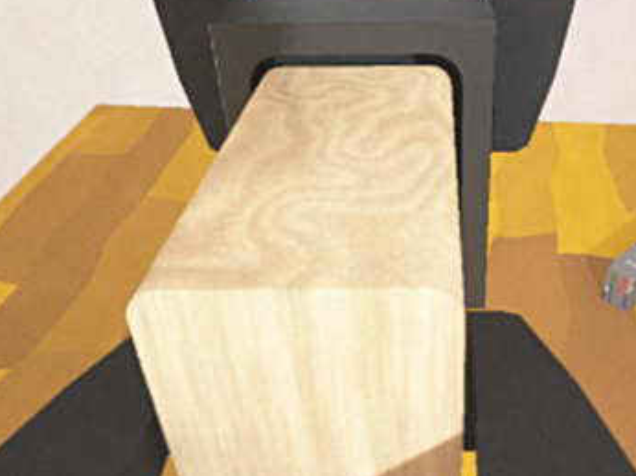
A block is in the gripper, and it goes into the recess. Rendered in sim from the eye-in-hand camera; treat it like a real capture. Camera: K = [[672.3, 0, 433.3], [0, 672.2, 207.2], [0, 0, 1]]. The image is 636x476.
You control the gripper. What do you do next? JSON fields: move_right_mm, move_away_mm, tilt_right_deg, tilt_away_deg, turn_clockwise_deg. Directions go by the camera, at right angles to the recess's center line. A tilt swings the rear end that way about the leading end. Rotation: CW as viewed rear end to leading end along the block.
{"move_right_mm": 0.0, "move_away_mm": 0.0, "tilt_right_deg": 0, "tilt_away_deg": 0, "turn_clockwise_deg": 0}

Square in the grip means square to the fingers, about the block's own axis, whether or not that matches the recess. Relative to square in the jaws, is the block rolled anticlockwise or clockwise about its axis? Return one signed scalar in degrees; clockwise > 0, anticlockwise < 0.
0

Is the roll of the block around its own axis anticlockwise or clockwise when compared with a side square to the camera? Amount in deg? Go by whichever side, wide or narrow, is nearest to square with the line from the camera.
Anticlockwise, 12 deg
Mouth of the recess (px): (363, 185)
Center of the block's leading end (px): (363, 186)
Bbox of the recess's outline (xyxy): [244, 53, 463, 292]
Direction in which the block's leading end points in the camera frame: [0.00, -0.53, 0.85]

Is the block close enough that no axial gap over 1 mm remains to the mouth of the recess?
Yes
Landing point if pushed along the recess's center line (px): (363, 185)
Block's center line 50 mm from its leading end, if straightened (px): (335, 345)
